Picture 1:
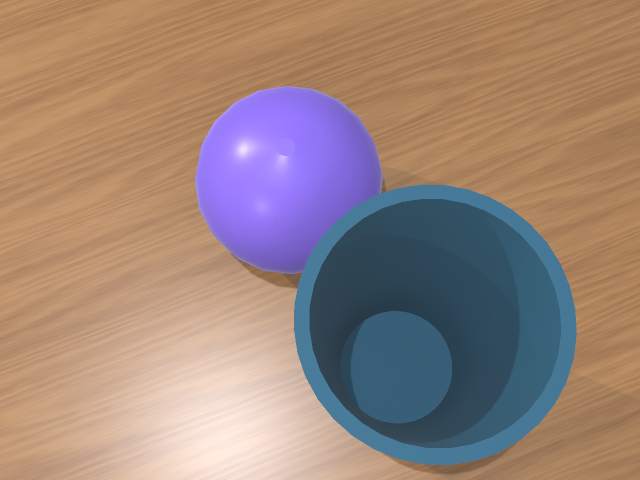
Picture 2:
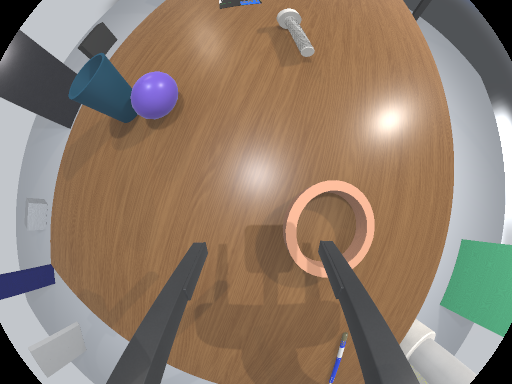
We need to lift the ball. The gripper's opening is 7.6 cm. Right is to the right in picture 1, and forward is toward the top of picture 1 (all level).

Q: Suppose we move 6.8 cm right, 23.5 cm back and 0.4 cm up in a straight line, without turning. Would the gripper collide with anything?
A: No.
